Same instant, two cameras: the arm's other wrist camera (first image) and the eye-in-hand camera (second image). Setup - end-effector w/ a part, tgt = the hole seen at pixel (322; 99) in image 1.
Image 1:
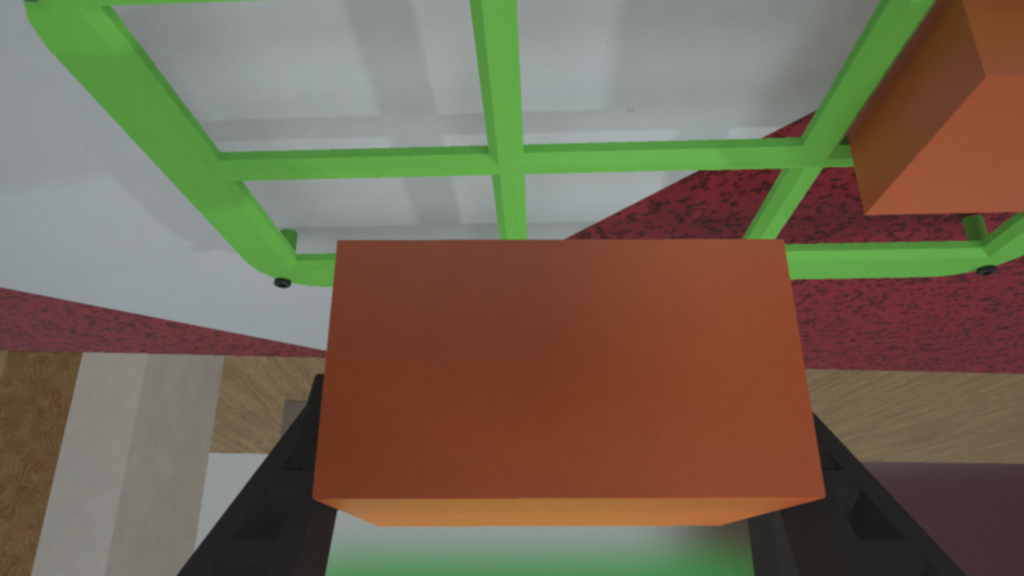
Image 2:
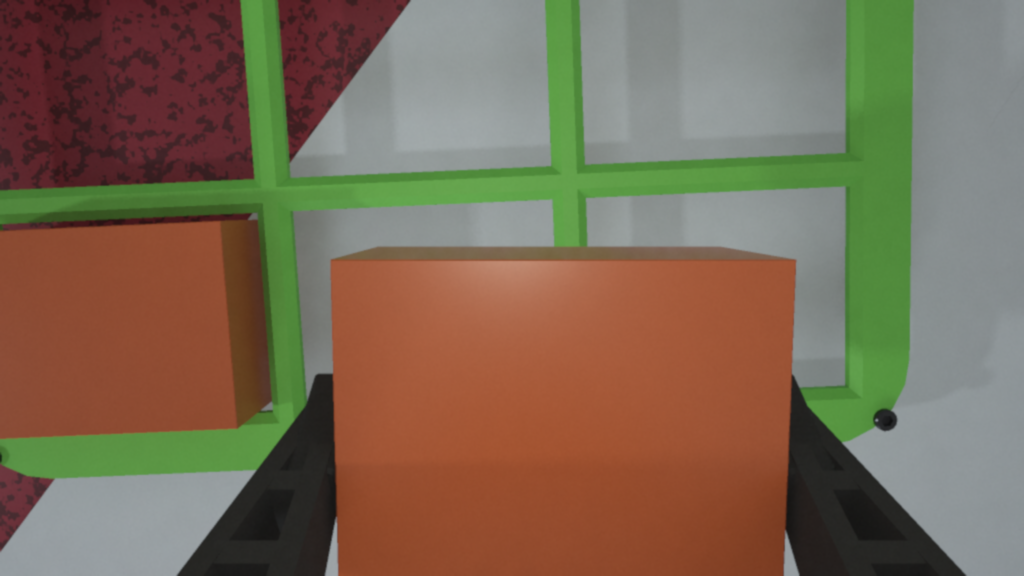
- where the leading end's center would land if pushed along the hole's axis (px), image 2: [538, 332]
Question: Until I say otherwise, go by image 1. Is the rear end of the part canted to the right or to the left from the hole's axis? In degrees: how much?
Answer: right, 0.1°
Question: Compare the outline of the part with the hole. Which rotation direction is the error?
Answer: Clockwise
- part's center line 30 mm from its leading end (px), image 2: [561, 433]
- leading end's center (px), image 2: [548, 375]
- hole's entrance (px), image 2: [722, 295]
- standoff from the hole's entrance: 41.6 mm
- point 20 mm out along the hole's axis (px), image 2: [753, 307]
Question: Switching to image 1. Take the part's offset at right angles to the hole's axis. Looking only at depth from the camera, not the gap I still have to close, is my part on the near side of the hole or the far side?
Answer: It's on the near side.
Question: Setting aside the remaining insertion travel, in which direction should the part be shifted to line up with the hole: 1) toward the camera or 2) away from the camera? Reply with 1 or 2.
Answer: 2
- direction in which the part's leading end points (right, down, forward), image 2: [0.00, -0.10, 0.99]
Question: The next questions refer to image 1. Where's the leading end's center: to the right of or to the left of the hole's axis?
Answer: right
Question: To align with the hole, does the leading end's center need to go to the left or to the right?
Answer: left
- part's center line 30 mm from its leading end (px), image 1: [556, 513]
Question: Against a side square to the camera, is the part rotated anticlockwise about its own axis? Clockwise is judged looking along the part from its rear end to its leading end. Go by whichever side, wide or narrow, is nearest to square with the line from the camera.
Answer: no
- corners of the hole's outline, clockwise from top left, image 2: [587, 197], [854, 186], [853, 389], [593, 401]
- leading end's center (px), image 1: [551, 300]
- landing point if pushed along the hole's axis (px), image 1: [545, 70]
